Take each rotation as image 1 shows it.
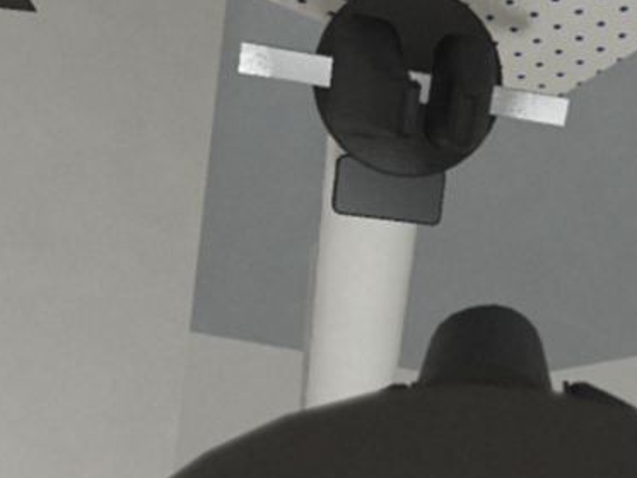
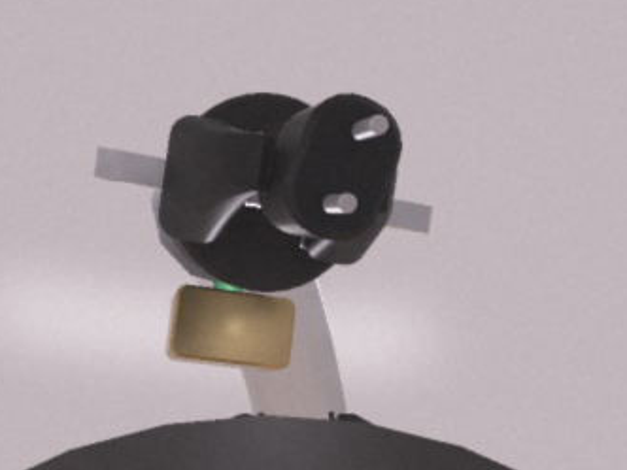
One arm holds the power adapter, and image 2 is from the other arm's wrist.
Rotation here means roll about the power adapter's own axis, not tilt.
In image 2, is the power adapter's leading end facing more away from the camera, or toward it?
Toward
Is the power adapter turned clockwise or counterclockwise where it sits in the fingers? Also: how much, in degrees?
13° counterclockwise
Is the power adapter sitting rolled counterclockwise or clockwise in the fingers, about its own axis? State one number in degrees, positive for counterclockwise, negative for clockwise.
13
